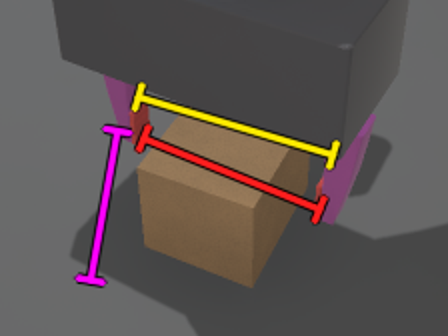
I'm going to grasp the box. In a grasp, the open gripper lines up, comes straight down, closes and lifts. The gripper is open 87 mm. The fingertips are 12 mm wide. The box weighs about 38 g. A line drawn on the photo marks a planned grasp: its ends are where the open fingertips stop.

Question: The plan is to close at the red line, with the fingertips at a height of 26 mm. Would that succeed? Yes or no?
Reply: Yes
